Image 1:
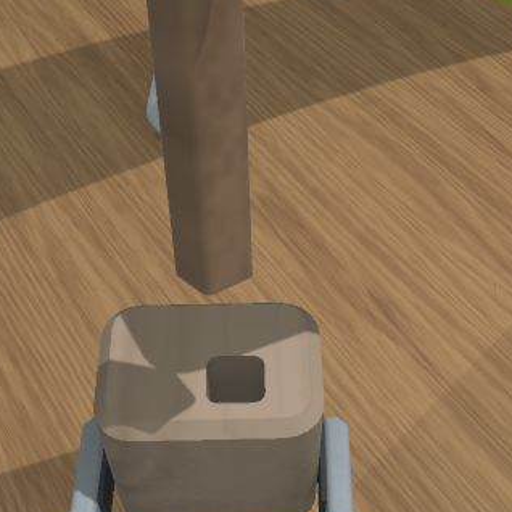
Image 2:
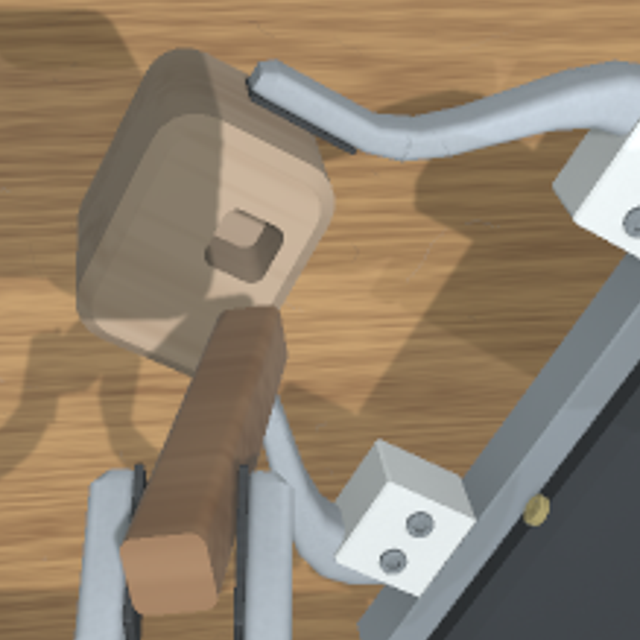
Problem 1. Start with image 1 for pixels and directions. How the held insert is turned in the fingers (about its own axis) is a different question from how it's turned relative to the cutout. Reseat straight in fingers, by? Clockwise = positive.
+10°
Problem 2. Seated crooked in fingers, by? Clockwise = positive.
-10°
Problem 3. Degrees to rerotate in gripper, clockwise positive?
+10°
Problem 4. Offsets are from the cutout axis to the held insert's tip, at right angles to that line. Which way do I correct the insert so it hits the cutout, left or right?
right
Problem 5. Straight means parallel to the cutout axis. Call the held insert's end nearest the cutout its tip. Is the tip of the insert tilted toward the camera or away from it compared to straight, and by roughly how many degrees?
Toward the camera, 14°
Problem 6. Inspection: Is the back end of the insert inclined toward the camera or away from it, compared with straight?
The back end is inclined 14° away from the camera.
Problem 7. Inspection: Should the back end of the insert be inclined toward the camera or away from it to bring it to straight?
The back end should be inclined 14° toward the camera.
